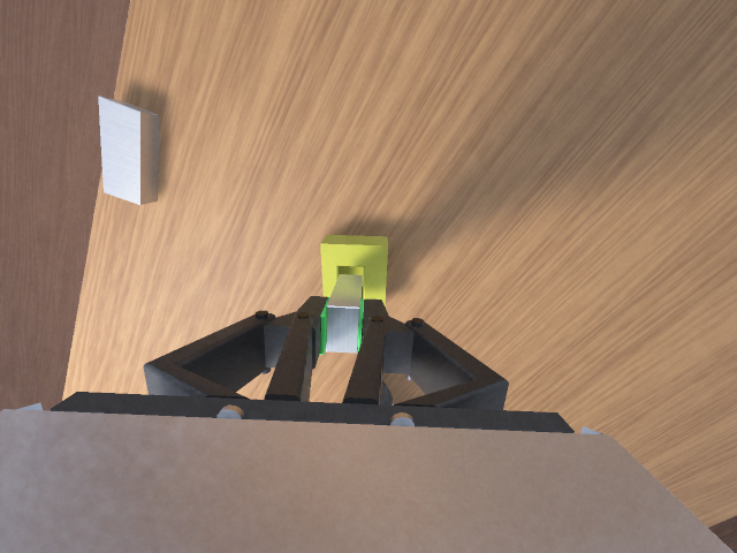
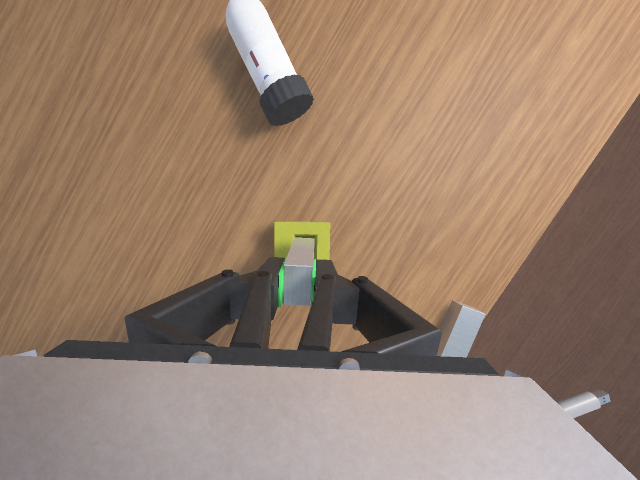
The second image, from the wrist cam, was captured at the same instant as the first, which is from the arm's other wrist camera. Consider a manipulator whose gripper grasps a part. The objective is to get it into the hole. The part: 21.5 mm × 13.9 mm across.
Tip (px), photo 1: [350, 291]
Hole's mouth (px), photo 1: [351, 283]
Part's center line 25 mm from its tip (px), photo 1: [347, 306]
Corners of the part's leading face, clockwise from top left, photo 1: [339, 273], [362, 275], [360, 308], [338, 307]
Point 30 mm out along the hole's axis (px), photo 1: [345, 308]
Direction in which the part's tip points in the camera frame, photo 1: [0.00, -0.26, 0.96]
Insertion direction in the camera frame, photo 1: [0.04, -0.41, 0.91]
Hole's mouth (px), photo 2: [305, 251]
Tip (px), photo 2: [304, 252]
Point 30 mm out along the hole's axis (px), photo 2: [304, 258]
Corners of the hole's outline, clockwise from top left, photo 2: [294, 235], [315, 235], [315, 266], [294, 266]
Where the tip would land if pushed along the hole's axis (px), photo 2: [304, 250]
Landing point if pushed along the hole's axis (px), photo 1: [351, 284]
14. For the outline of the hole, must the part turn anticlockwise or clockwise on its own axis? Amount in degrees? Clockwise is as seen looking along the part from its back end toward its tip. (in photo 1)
2° anticlockwise
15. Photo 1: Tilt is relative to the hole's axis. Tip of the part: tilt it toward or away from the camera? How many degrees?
Toward, 10°
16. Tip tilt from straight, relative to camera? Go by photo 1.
10° away from the camera.
